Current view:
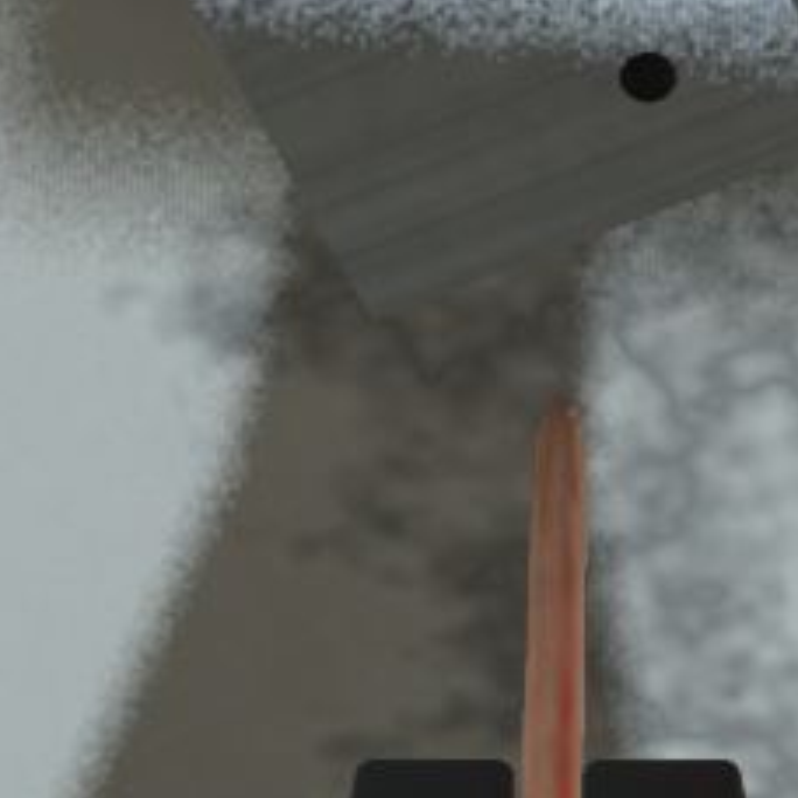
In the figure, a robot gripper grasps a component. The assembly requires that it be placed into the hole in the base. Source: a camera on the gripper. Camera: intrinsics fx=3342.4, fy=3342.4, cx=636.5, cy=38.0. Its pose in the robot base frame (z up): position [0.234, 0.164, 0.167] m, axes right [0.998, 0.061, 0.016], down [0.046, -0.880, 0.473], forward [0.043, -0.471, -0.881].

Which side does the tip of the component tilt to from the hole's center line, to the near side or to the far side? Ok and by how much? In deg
0°

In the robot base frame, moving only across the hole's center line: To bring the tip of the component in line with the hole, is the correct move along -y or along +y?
+y

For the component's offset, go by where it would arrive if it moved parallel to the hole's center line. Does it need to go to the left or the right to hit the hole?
right

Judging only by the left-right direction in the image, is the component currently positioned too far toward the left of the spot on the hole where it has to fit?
Yes

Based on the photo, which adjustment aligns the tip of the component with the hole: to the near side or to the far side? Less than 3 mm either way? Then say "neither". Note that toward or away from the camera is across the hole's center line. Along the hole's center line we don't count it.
Near side

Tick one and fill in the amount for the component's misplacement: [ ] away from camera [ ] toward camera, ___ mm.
Away from camera, 4.7 mm

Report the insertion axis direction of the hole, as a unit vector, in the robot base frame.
[0.00, 0.00, -1.00]

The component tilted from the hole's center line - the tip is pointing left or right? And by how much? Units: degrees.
Right, 1°

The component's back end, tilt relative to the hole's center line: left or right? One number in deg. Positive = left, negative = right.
+1

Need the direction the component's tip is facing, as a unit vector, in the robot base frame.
[0.01, 0.00, -1.00]

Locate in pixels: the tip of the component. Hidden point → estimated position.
(560, 398)

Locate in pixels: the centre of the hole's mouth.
(648, 77)

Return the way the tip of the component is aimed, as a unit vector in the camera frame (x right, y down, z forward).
[-0.01, -0.47, 0.88]

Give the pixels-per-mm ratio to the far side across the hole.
17.2

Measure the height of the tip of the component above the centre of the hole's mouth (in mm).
21.8 mm

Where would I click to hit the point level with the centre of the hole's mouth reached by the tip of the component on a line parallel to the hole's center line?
(562, 158)

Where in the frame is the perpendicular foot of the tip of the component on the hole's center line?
(657, 310)
